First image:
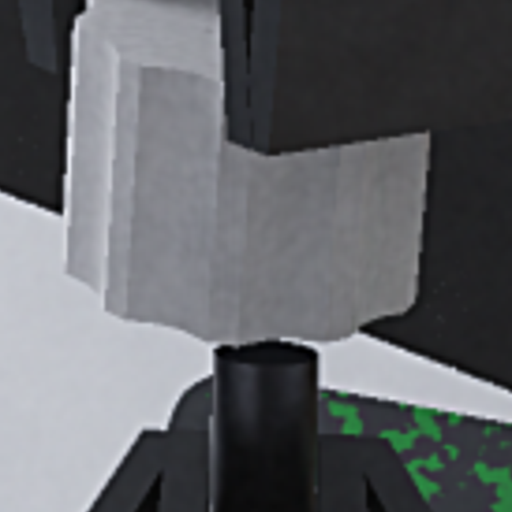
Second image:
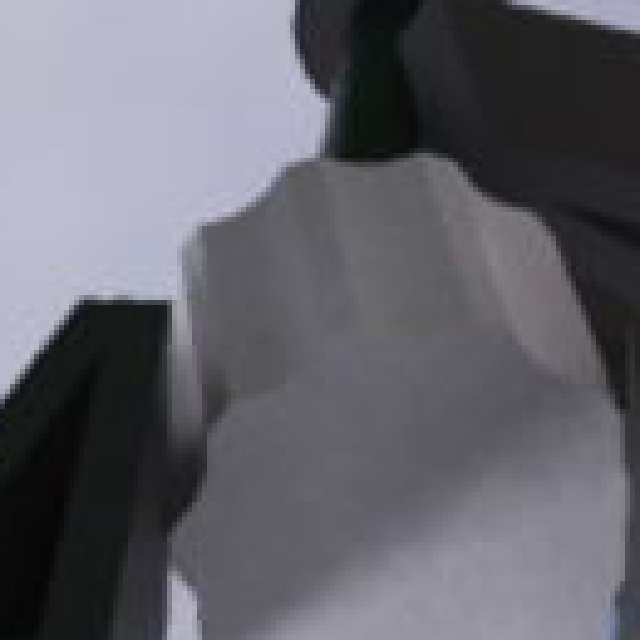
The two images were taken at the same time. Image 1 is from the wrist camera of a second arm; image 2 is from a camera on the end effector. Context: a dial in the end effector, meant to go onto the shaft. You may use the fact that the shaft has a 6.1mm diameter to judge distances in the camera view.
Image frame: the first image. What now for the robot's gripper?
Tilt the dial's rear end 2.7 degrees left and 12.9 degrees farther from the camera, pivoting on its leading end. Move the dial 1.6 mm right and 1.6 mm farther from the camera. Then push it straight on.
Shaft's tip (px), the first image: (266, 352)
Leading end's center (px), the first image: (241, 263)
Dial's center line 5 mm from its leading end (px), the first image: (246, 182)
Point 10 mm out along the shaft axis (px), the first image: (270, 181)
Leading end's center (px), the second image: (363, 348)
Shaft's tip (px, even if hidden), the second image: (362, 252)
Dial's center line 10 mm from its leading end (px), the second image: (395, 473)
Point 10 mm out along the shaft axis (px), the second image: (345, 350)
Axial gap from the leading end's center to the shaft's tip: 5.5 mm
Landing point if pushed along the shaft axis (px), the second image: (372, 295)
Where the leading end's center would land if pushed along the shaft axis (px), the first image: (239, 358)
